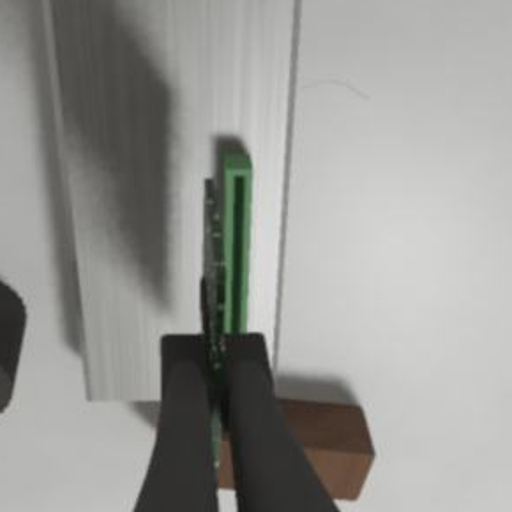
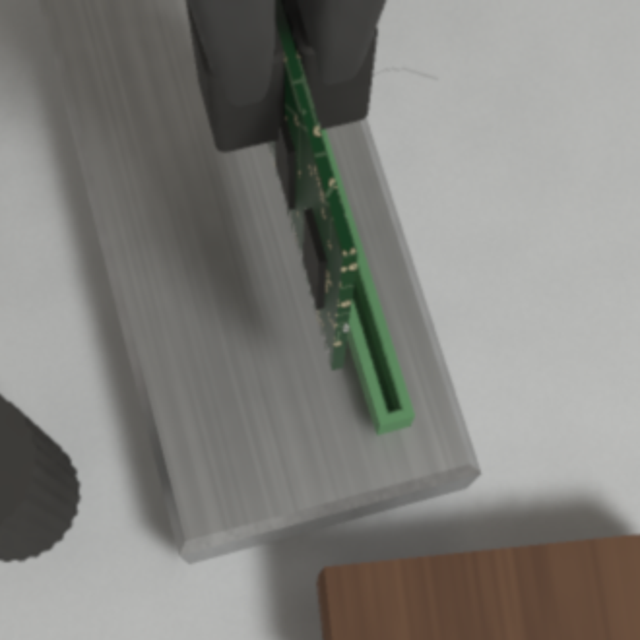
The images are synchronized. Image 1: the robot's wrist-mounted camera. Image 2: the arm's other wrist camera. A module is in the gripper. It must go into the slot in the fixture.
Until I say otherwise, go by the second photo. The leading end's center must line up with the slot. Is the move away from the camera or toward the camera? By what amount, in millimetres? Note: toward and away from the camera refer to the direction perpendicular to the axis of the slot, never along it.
2.3 mm toward
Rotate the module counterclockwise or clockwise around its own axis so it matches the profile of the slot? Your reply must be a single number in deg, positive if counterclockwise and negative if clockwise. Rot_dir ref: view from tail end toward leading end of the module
1
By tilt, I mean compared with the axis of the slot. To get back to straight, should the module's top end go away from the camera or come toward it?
Toward
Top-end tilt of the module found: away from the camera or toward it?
The top end is tilted 3° away from the camera.
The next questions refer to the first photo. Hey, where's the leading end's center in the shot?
(205, 301)
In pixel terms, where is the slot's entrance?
(236, 291)
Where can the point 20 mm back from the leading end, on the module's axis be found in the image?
(211, 363)
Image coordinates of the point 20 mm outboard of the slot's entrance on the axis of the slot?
(243, 352)
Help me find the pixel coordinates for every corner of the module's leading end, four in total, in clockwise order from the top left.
(203, 181), (212, 181), (206, 402), (199, 402)
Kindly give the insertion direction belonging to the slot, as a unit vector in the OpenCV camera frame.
[0.01, -0.60, 0.80]
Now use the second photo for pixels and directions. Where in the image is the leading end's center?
(286, 191)
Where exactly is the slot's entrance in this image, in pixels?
(341, 237)
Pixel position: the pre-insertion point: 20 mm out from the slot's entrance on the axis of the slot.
(348, 169)
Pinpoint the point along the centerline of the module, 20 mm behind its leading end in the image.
(284, 102)
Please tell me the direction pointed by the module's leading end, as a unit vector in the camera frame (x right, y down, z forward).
[0.04, 0.25, 0.97]
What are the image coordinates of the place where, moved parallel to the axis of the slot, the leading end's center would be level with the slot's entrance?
(287, 221)
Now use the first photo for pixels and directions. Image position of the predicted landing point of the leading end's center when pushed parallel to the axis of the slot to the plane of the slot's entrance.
(203, 274)
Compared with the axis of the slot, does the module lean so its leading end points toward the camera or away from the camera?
Away
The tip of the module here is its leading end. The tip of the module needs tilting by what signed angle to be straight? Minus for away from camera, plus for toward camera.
+3°
